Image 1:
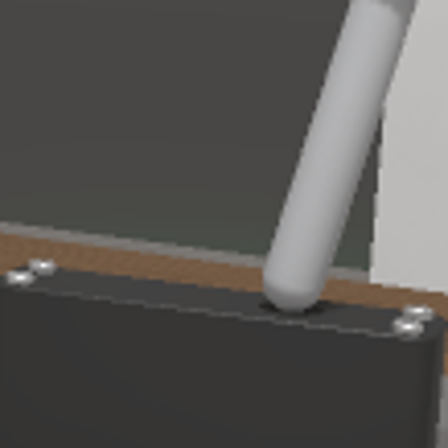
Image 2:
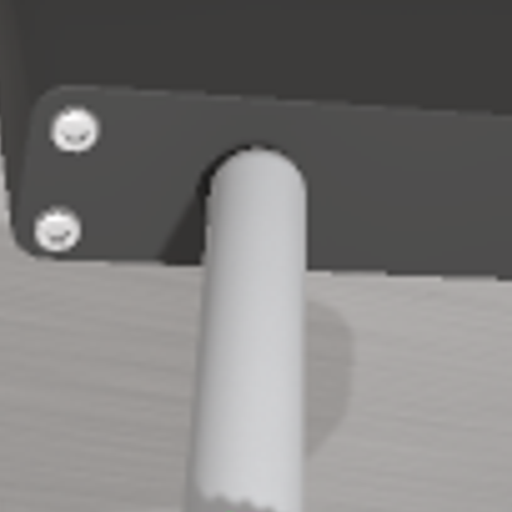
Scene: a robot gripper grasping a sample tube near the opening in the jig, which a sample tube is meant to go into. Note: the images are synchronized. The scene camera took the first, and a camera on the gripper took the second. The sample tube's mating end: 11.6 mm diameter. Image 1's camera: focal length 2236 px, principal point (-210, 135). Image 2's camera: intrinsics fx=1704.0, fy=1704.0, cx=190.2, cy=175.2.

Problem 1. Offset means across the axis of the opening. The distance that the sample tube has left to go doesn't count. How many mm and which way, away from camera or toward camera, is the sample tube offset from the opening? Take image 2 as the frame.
2.5 mm toward the camera.

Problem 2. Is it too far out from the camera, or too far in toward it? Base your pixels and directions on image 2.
Too far in toward the camera, 2.5 mm.

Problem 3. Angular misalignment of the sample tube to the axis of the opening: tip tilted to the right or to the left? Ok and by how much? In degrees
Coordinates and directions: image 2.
13° right

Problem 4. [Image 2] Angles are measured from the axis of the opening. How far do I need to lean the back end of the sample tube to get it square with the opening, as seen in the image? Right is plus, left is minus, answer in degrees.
13°
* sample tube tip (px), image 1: (283, 308)
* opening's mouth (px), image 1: (291, 308)
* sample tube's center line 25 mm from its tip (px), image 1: (324, 185)
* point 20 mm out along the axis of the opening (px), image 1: (299, 205)
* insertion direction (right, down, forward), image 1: [-0.05, 0.99, 0.13]
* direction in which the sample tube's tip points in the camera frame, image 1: [-0.27, 0.95, 0.17]
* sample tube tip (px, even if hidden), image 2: (259, 169)
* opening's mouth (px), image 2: (246, 189)
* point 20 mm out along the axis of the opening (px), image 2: (279, 289)
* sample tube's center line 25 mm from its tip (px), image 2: (252, 299)
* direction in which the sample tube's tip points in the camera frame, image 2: [0.06, -0.58, 0.81]
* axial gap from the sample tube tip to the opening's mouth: 0.4 mm
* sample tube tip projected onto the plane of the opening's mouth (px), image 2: (258, 167)
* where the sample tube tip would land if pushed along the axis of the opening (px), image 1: (283, 310)
